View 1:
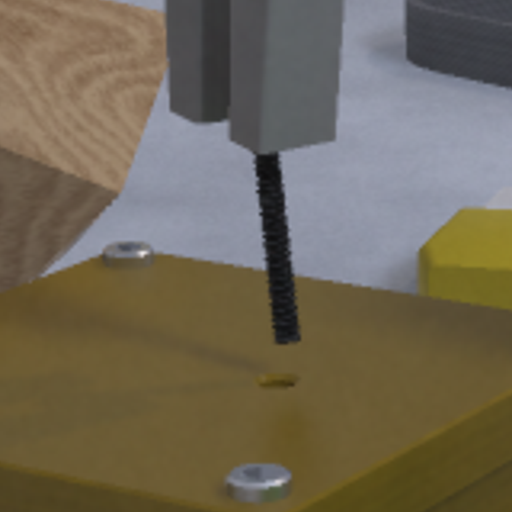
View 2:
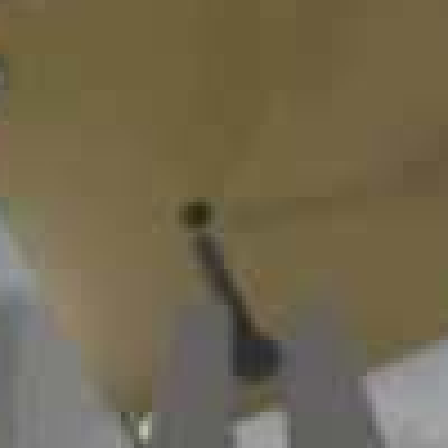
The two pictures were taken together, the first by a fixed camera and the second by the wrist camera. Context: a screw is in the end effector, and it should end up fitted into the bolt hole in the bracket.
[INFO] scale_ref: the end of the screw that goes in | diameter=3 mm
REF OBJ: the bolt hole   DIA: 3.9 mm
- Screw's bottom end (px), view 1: (287, 341)
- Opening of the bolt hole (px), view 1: (276, 380)
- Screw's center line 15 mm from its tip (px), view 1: (271, 196)
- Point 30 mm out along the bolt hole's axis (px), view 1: (263, 92)
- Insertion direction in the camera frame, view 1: [0.00, 0.92, 0.38]
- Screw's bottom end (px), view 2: (202, 243)
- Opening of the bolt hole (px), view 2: (199, 217)
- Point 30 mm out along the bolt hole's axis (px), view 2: (226, 357)
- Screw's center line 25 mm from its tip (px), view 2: (256, 361)
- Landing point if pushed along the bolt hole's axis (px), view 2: (199, 227)
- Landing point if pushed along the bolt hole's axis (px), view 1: (289, 377)
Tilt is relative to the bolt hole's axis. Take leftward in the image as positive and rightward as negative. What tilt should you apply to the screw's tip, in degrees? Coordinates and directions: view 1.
4°
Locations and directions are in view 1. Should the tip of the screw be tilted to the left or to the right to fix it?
The tip should be tilted to the left.
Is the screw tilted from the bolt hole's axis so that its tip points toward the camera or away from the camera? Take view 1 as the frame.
Toward
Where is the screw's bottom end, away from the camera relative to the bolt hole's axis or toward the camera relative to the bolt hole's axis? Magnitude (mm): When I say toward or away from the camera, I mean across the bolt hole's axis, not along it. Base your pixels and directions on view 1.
Away, 0.9 mm
